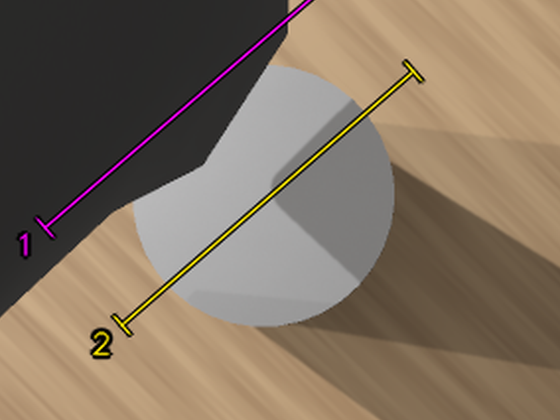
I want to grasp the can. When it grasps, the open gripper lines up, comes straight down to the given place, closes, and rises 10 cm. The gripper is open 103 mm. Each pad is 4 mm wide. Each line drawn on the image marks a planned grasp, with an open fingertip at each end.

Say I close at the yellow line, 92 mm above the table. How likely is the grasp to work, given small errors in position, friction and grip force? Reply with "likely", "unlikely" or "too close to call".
likely
